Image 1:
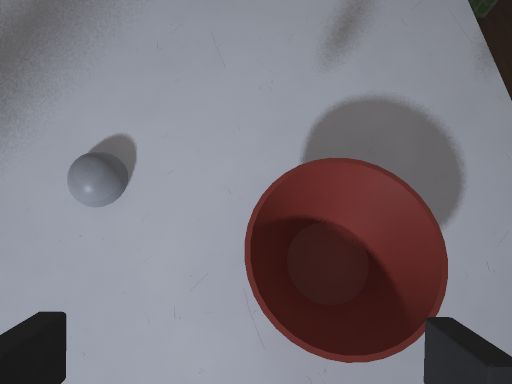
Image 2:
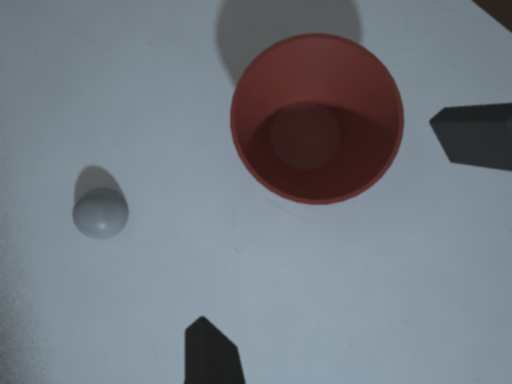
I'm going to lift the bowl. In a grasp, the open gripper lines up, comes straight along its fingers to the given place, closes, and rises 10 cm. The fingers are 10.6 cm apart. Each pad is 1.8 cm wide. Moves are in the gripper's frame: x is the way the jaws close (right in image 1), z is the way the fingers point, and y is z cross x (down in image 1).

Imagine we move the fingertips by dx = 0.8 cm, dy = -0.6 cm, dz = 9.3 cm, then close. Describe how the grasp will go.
The fingers miss it, and close on air.
